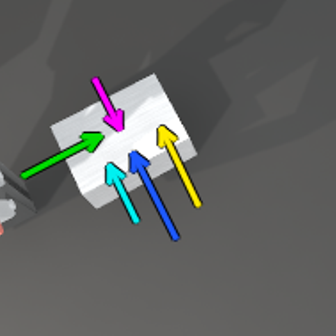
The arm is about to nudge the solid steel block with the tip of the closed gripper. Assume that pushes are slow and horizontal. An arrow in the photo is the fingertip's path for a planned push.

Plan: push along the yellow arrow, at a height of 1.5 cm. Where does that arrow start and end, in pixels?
From (198, 204) to (161, 129)

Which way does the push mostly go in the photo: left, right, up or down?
up

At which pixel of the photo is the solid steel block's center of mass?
(125, 140)

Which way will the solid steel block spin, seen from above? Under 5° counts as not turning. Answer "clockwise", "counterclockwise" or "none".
counterclockwise
